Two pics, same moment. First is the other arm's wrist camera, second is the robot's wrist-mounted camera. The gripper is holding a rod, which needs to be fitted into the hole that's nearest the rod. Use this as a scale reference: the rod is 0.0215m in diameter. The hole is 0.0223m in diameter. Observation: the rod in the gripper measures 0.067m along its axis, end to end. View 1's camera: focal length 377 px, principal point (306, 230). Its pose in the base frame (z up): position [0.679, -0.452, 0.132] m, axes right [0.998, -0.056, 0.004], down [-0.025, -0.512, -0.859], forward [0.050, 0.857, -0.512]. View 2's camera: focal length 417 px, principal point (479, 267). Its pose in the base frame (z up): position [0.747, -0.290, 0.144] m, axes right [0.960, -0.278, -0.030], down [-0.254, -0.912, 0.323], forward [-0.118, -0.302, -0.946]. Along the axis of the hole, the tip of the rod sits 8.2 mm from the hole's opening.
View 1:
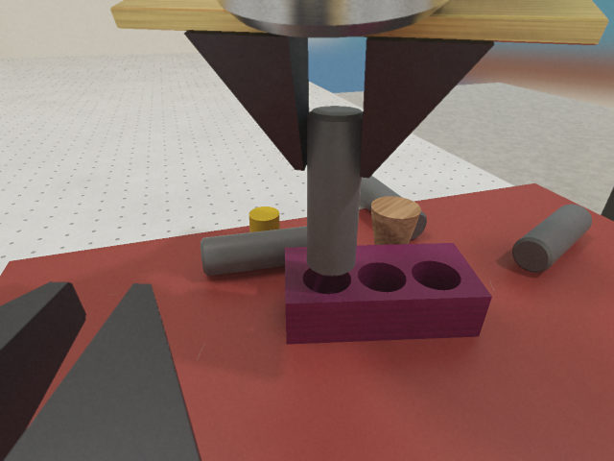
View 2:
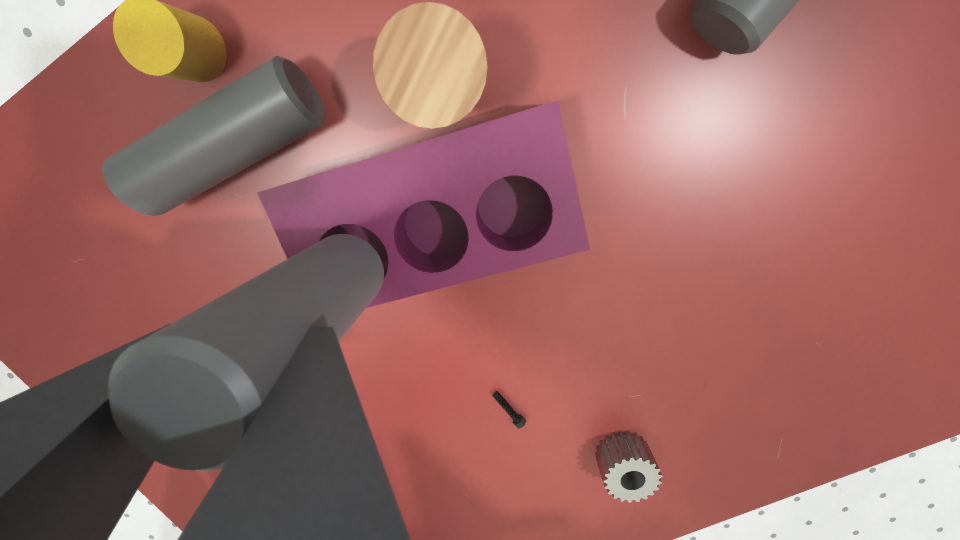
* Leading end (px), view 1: (330, 264)
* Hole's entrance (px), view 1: (326, 278)
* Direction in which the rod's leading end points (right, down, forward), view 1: [0.00, 0.88, 0.48]
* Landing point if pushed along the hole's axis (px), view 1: (330, 279)
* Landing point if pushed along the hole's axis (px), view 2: (357, 260)
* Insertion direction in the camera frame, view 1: [0.00, 0.86, 0.51]
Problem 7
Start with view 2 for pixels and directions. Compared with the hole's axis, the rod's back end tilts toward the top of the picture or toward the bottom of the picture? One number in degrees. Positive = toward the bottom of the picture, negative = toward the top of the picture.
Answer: -2
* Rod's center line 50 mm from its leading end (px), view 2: (248, 354)
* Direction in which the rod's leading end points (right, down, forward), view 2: [0.04, -0.29, 0.96]
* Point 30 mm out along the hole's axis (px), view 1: (329, 221)
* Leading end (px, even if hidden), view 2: (348, 269)
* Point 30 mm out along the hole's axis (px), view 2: (311, 298)
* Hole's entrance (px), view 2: (352, 259)
